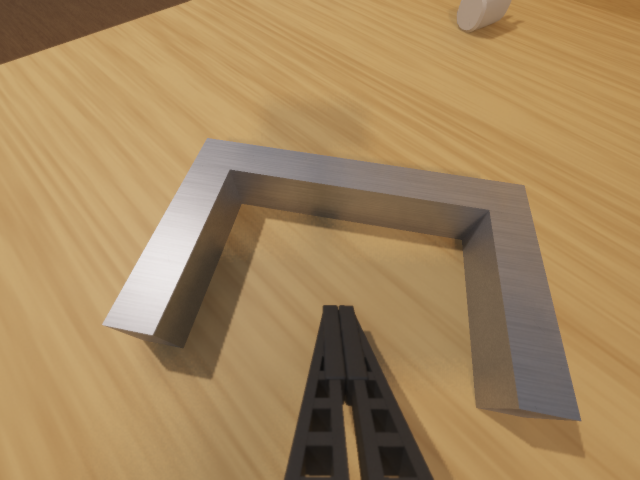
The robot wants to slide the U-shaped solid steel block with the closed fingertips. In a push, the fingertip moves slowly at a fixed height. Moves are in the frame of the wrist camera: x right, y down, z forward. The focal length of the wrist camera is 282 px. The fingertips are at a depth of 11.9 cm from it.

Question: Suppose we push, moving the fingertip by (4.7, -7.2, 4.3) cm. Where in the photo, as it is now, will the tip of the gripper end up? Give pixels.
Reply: (415, 170)

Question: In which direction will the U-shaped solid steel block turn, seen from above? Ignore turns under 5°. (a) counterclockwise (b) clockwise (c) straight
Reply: a
